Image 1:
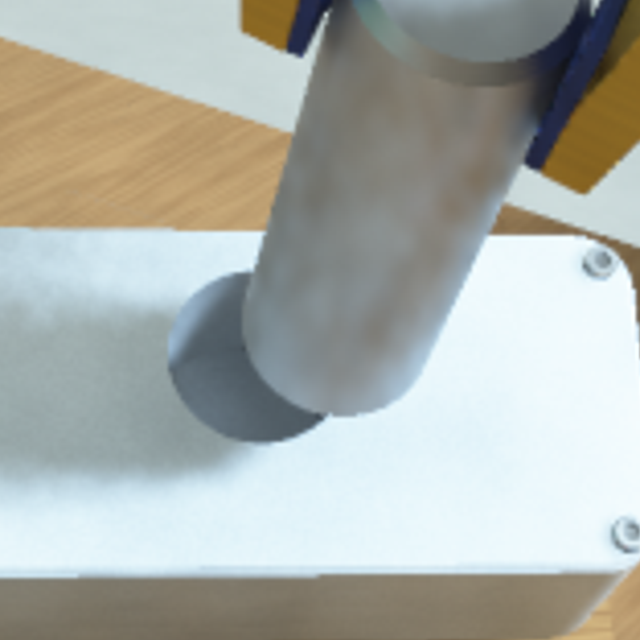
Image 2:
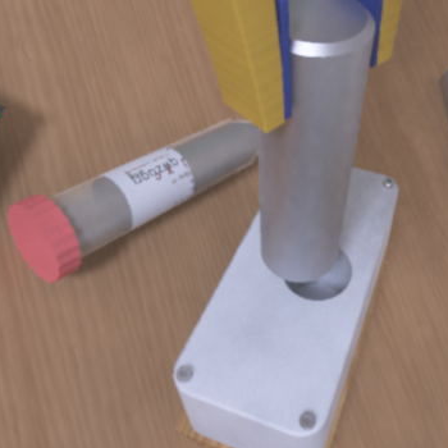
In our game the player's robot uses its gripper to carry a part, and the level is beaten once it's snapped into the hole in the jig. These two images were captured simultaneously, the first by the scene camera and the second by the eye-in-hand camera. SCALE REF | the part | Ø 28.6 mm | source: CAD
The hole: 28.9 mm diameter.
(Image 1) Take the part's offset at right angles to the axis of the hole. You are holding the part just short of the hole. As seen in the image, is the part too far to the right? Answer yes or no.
Yes
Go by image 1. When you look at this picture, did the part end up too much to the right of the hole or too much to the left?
right
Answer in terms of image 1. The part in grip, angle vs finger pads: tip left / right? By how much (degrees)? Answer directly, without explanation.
right, 1°
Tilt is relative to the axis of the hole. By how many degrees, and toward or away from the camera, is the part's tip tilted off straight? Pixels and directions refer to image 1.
2 degrees, toward the camera.
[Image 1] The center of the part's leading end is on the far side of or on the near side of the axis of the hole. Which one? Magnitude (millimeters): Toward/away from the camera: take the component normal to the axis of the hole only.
near side, 1.2 mm
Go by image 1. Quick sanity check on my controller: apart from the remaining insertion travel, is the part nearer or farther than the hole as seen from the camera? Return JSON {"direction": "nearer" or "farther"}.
{"direction": "nearer"}
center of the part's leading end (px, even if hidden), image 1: (335, 331)
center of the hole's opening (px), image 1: (258, 355)
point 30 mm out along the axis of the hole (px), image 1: (283, 280)
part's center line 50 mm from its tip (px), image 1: (395, 174)
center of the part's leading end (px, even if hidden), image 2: (299, 251)
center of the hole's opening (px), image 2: (316, 269)
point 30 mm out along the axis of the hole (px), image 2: (319, 223)
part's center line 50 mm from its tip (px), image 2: (305, 158)
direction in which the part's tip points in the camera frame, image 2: [-0.05, 0.69, 0.73]
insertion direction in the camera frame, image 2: [-0.02, 0.70, 0.71]
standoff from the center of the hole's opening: 21.9 mm
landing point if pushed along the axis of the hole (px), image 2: (298, 283)
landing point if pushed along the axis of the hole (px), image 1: (314, 383)
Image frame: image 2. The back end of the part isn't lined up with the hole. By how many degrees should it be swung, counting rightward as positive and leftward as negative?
-2°
